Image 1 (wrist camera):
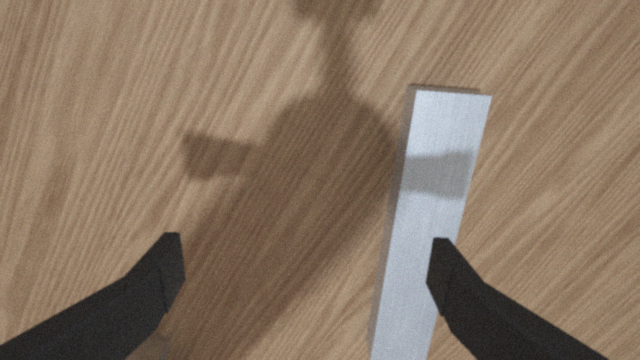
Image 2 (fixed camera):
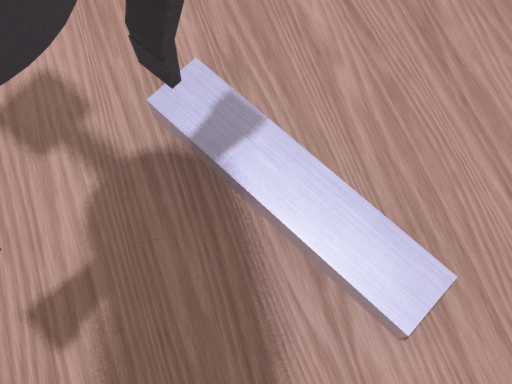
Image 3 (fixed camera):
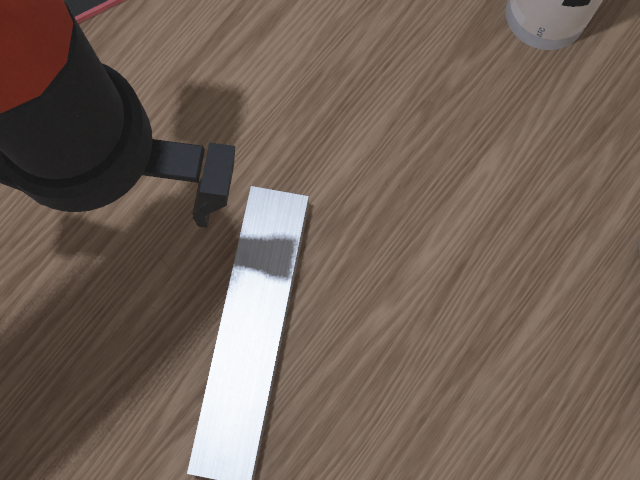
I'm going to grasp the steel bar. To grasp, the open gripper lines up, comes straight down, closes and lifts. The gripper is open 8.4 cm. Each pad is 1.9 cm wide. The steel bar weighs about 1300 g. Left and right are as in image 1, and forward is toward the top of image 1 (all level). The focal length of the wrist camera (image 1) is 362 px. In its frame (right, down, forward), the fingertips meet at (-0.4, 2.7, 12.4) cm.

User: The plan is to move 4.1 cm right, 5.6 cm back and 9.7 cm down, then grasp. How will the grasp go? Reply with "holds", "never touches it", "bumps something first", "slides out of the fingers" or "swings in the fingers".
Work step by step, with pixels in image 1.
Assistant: Open fingertips: (309, 243) and (437, 245)
Their height above the table: 1.0 cm
Way in: a finger hits the steel bar at (445, 242).
Answer: bumps something first
